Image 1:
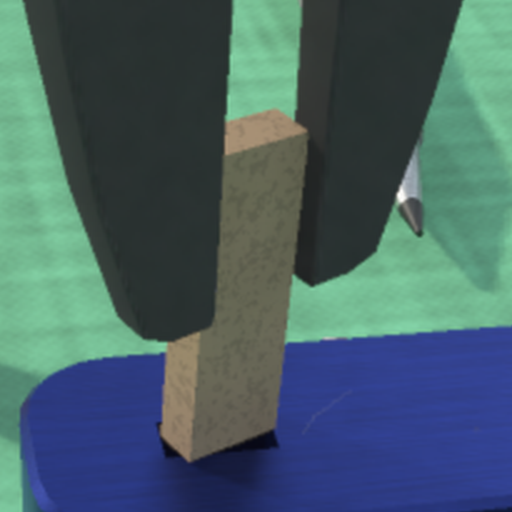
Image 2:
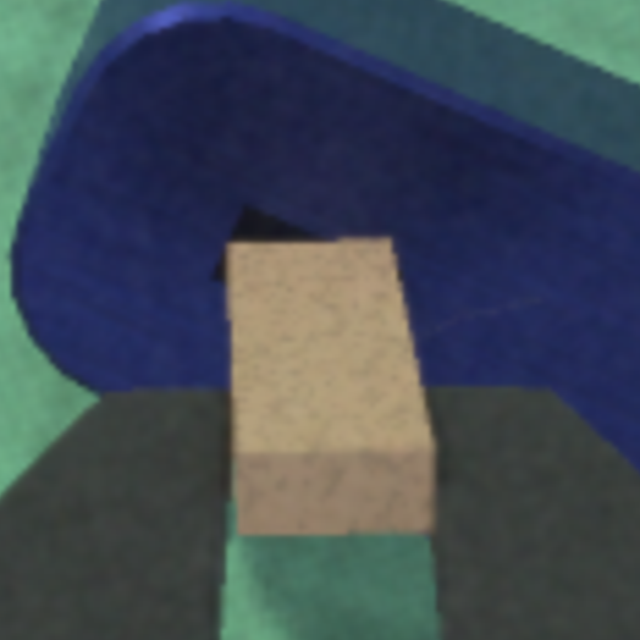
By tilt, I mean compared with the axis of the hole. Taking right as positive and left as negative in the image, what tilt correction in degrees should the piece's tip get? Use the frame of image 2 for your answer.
2°
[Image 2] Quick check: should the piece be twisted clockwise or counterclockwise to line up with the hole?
clockwise
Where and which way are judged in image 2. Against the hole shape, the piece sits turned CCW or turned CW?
CCW
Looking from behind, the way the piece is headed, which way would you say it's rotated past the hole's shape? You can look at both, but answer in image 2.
Counterclockwise.
